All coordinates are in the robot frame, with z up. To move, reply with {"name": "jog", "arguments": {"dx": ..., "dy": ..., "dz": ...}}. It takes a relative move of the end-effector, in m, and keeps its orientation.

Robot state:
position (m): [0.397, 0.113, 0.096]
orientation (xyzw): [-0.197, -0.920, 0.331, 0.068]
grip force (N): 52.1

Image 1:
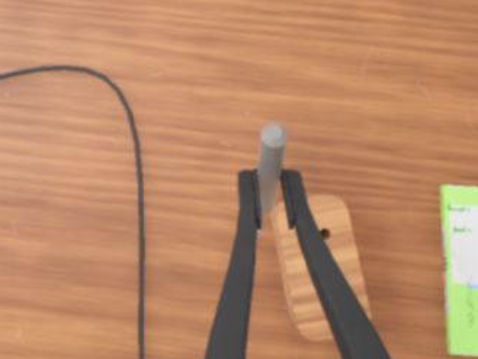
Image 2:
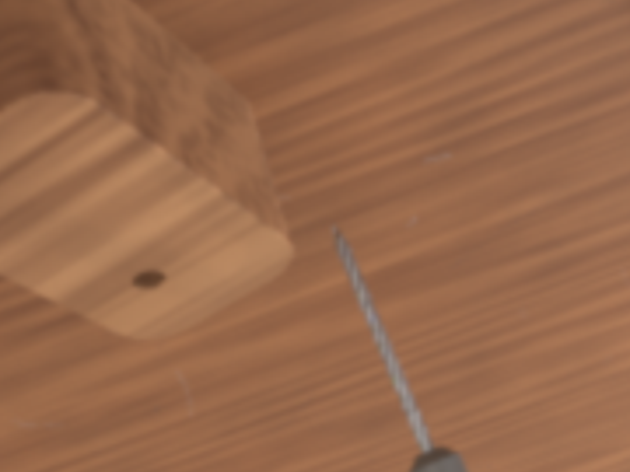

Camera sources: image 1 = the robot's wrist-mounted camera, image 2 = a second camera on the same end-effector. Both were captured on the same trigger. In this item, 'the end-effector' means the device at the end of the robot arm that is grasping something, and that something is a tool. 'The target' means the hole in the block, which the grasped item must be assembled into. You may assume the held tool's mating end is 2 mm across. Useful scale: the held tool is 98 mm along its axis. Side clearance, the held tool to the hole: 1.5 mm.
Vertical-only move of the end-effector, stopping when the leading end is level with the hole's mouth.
{"name": "jog", "arguments": {"dx": 0.000, "dy": 0.000, "dz": -0.005}}
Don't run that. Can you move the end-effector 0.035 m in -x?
{"name": "jog", "arguments": {"dx": -0.035, "dy": 0.000, "dz": 0.000}}
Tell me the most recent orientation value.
[-0.197, -0.920, 0.331, 0.068]
